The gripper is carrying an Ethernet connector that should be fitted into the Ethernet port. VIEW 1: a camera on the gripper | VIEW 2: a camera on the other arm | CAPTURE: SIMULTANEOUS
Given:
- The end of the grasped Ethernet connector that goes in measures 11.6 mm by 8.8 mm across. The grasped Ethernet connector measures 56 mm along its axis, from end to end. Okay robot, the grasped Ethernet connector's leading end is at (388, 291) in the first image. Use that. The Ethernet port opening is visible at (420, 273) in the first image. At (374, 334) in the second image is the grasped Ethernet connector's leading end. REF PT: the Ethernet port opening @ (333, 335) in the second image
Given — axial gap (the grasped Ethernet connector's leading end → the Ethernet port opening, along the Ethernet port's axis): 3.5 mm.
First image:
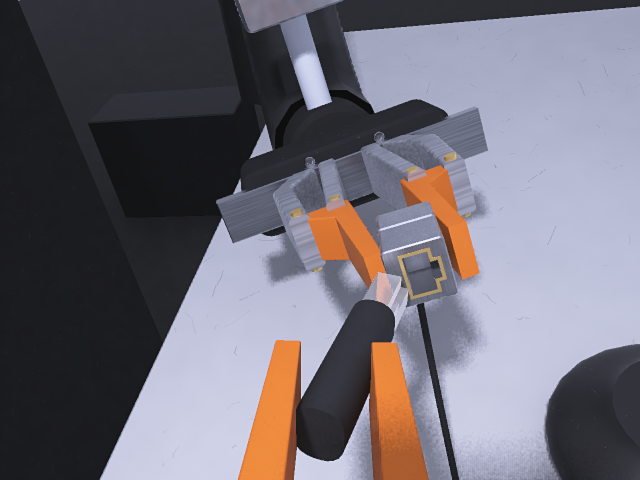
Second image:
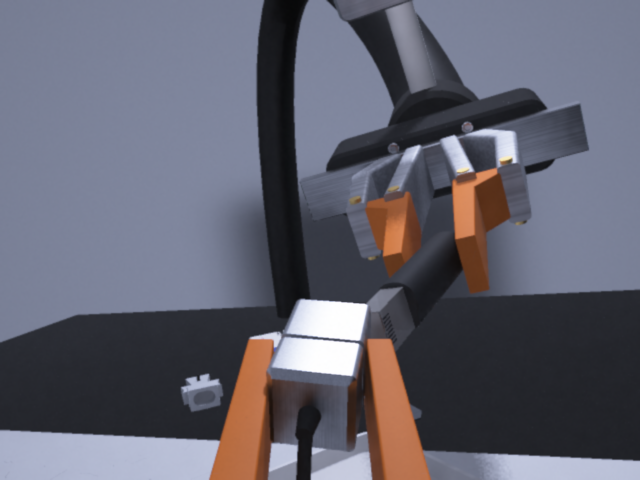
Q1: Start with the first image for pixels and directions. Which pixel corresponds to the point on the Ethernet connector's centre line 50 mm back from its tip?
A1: (327, 414)
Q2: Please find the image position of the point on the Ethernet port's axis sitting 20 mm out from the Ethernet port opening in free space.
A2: (429, 309)
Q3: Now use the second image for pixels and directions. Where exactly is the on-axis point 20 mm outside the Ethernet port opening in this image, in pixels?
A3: (344, 297)
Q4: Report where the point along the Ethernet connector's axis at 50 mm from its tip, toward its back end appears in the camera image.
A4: (442, 259)
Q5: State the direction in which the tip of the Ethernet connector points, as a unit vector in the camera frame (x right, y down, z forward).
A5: [-0.49, 0.34, -0.80]
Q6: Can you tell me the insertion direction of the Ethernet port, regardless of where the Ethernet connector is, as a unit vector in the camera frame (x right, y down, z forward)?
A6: [-0.17, 0.38, -0.91]
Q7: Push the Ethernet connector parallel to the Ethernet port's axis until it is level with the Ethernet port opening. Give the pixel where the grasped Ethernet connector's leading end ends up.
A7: (372, 342)
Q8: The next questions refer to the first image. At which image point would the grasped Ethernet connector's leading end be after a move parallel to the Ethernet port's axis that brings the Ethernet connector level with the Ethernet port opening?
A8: (387, 285)
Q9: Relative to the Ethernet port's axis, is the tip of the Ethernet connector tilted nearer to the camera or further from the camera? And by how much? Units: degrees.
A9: Nearer, 1°
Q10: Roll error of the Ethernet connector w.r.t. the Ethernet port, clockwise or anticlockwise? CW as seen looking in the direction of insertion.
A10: Clockwise
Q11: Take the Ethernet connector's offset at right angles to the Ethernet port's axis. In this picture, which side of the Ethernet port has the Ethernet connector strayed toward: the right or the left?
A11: It has strayed toward the left.
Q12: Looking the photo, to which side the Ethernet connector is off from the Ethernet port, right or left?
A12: Left
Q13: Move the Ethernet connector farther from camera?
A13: No
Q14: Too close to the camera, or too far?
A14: Too far.
